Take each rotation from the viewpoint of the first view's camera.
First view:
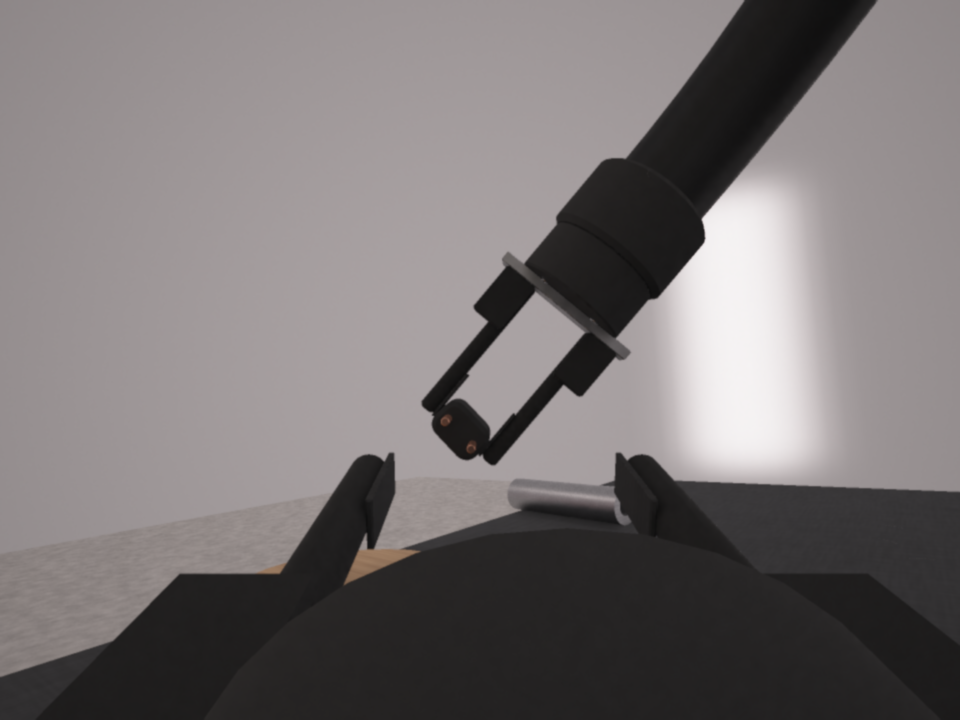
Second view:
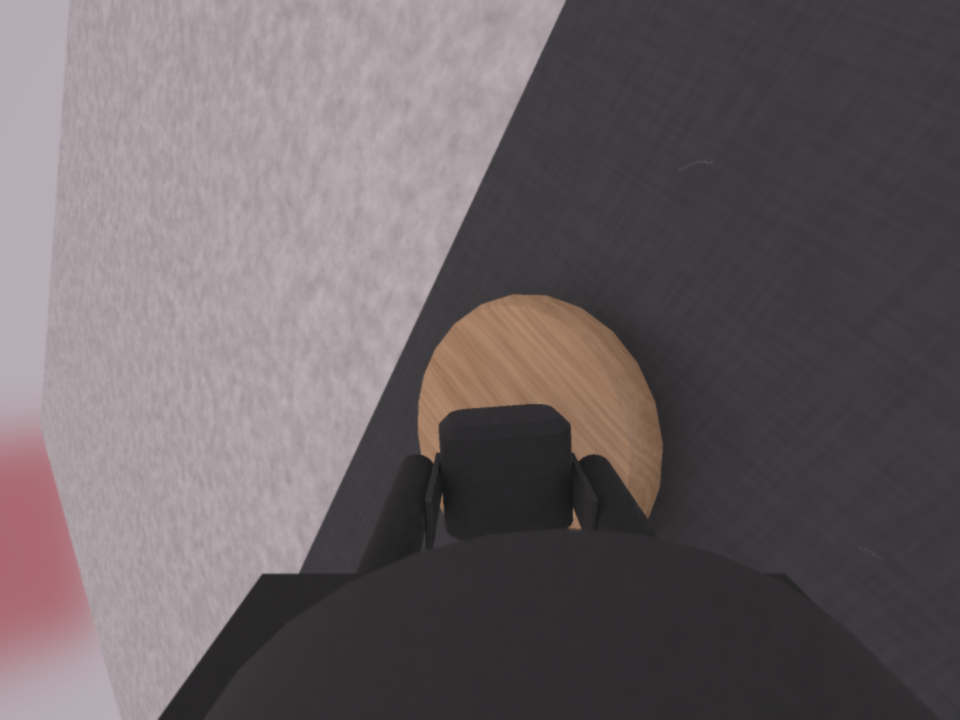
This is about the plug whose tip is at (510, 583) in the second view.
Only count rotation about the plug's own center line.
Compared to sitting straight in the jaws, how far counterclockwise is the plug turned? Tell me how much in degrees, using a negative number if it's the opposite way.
-6
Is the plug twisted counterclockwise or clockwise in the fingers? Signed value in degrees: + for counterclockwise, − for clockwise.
-6
